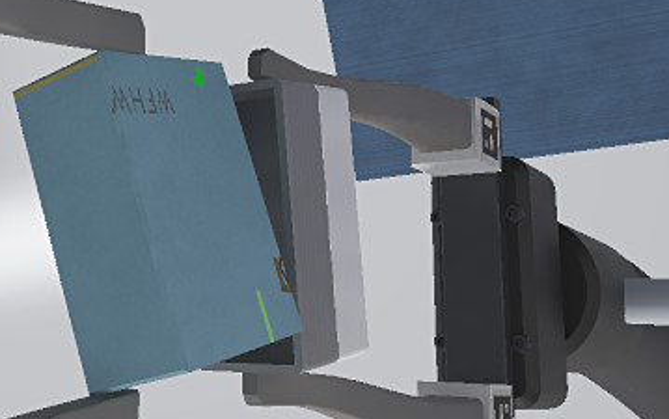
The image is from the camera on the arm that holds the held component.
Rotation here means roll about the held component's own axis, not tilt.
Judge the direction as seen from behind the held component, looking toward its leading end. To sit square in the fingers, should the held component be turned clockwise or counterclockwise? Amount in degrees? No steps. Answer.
clockwise, 19°

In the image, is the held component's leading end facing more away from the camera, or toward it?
away
